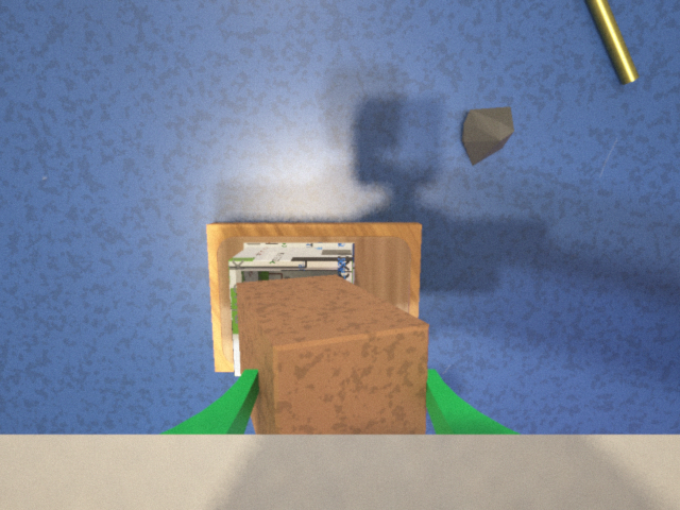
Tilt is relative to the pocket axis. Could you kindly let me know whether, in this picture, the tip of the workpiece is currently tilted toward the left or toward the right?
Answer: The tip is tilted toward the left.
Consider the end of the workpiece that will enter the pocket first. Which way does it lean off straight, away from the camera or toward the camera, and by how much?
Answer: Away from the camera, 9°
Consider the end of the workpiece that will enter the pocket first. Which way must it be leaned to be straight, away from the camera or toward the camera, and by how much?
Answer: Toward the camera, 9°
